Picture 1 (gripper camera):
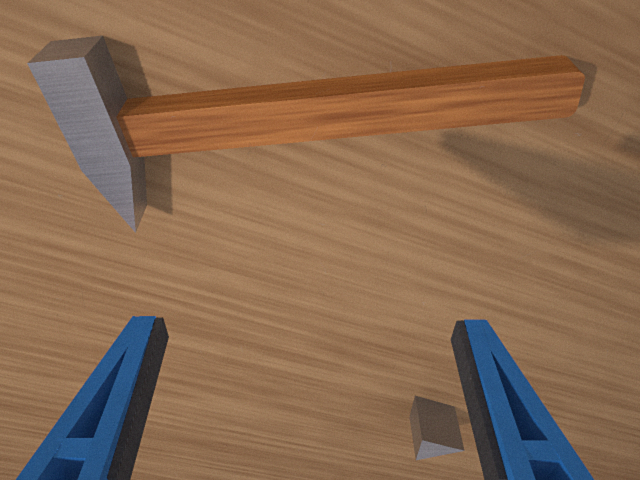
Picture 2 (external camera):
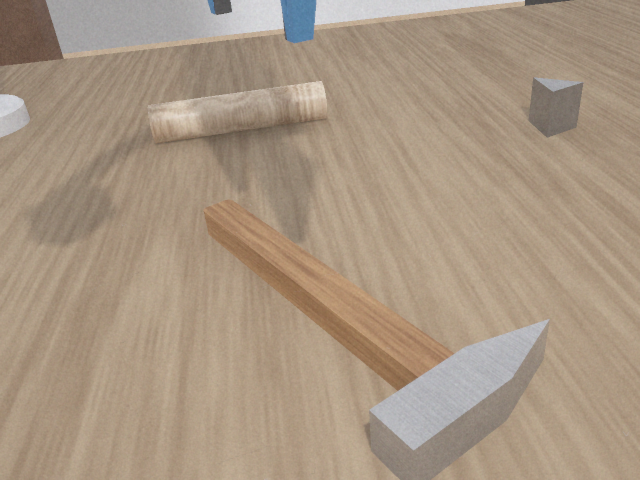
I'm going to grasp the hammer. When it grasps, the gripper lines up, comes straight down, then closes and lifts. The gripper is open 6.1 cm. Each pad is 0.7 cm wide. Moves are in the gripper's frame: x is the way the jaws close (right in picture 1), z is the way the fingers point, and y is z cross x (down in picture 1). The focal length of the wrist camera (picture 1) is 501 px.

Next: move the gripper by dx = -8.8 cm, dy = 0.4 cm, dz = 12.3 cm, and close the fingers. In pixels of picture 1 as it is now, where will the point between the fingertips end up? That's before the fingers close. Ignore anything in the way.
[91, 84]

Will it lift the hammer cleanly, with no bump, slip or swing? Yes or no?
Yes

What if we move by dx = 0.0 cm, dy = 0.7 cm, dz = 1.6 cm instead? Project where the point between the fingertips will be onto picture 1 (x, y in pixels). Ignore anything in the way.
[310, 293]

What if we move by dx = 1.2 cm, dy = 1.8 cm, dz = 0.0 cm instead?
[360, 376]

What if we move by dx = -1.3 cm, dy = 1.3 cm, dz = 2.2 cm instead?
[260, 291]

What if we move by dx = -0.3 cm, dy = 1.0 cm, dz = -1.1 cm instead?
[293, 397]

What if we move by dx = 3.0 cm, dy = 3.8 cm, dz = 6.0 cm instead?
[395, 260]

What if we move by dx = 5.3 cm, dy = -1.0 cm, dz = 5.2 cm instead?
[501, 159]
